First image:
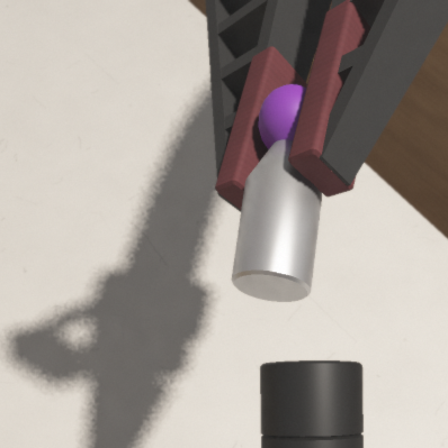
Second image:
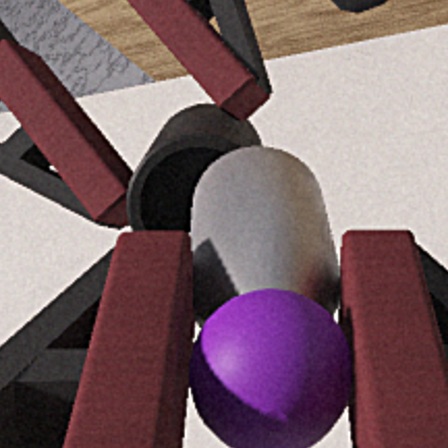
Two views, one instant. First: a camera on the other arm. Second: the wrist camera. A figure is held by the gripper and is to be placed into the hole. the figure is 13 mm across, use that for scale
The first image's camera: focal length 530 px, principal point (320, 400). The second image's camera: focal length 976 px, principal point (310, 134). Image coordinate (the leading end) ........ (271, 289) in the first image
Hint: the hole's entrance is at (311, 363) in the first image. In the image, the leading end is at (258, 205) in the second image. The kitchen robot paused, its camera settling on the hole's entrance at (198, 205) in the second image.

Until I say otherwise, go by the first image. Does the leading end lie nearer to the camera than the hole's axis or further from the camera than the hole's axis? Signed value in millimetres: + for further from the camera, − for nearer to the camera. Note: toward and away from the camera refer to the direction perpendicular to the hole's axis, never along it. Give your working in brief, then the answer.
Leading end at (271, 289), hole at (311, 363)
Gap along the axis ≈ 12.4 mm
Pushed straight in, it lands at (272, 365)
Its miss has a component of 1.0 px further from the camera
Scale that way ≈ 0.38 px/mm
Offset = 1.0 / 0.38 = 2.6 mm
So: +2.6

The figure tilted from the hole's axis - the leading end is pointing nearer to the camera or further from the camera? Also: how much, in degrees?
9 degrees nearer

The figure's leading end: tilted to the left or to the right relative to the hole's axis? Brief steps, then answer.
Leading end at (271, 289)
30 mm back along its center line: (292, 122)
If it were straight, that would be at (268, 104)
The difference has a component of 23.6 px to the right
At about 6.02 px/mm, that's 23.6 / 6.02 = 3.9 mm
Its rear end leans asin(3.9 / 30) = 7° that way, so its leading end points to the left
So: left

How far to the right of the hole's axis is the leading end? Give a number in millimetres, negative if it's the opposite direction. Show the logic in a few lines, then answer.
Leading end at (271, 289), hole at (311, 363)
Gap along the axis ≈ 12.4 mm
Pushed straight in, it lands at (272, 365)
Its miss has a component of 39.3 px to the left
Scale that way ≈ 6.24 px/mm
Offset = 39.3 / 6.24 = 6.3 mm
So: -6.3
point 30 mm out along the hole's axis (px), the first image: (308, 173)
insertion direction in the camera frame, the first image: [0.01, 1.00, 0.01]
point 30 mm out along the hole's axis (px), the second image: (183, 280)
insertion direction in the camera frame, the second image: [-0.07, -0.13, 0.99]
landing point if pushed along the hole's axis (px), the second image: (256, 183)
